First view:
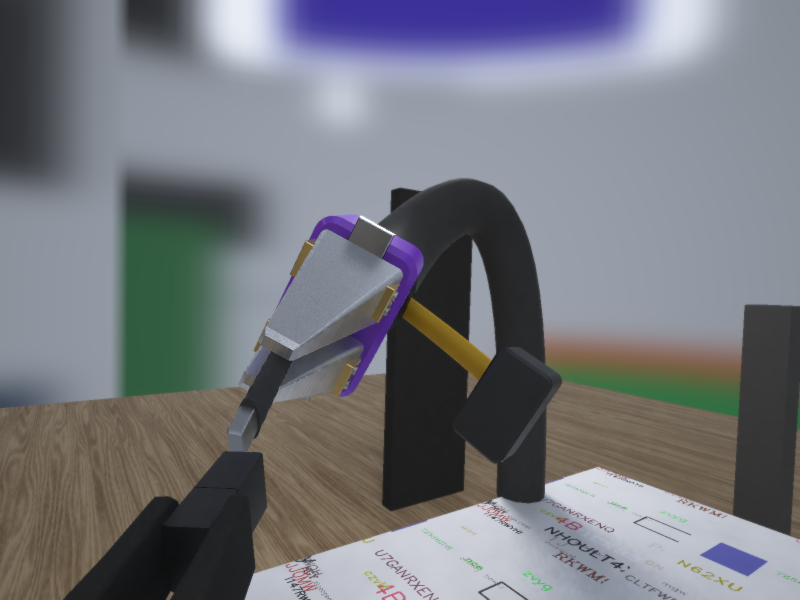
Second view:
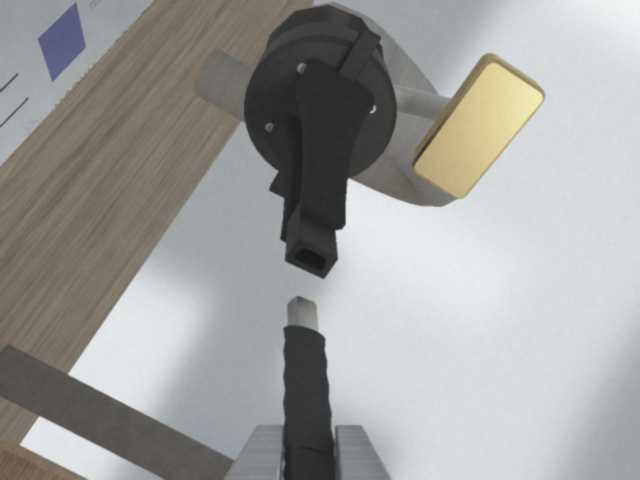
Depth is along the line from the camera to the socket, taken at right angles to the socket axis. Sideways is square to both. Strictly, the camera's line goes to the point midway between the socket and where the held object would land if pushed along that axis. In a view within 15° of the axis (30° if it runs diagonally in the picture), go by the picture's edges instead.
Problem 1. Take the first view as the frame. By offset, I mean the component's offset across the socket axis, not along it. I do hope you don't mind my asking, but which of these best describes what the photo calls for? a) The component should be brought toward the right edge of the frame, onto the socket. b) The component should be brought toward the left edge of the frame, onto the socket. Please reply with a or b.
a
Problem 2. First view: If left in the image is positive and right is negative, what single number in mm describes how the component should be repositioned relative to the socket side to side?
-6.5 mm
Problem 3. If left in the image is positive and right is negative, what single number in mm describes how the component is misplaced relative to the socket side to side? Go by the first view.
+6.5 mm
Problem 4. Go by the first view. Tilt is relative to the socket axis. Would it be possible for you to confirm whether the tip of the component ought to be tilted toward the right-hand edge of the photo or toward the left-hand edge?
It ought to be tilted toward the left-hand edge.
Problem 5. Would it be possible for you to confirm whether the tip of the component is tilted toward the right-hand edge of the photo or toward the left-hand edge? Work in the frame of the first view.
It is tilted toward the right-hand edge.
